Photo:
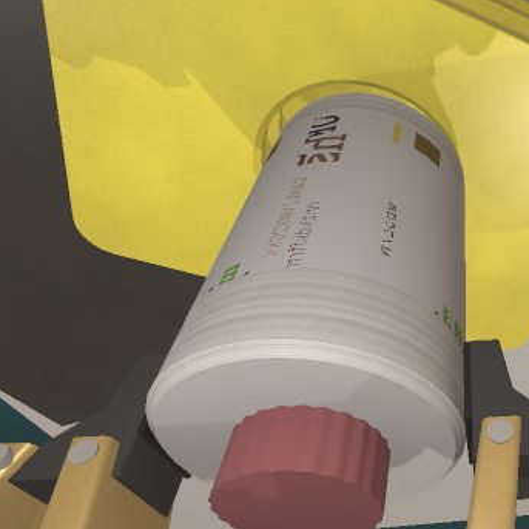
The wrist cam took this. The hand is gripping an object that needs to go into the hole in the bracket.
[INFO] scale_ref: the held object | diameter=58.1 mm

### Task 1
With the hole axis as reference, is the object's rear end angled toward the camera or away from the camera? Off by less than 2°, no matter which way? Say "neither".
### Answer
neither
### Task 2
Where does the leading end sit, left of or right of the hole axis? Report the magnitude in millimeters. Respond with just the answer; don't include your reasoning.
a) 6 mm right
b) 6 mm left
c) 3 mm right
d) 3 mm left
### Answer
c
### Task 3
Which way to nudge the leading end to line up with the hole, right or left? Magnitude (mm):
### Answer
Left, 3 mm
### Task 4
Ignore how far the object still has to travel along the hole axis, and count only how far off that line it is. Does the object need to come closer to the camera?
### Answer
No.
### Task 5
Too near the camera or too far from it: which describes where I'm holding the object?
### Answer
Too near the camera.
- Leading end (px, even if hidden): (371, 182)
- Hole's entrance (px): (361, 183)
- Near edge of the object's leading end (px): (390, 102)
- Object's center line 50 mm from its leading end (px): (347, 291)
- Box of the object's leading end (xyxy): [281, 96, 458, 249]
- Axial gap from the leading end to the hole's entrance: 8 mm
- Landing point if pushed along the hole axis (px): (374, 168)
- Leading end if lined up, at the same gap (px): (358, 197)
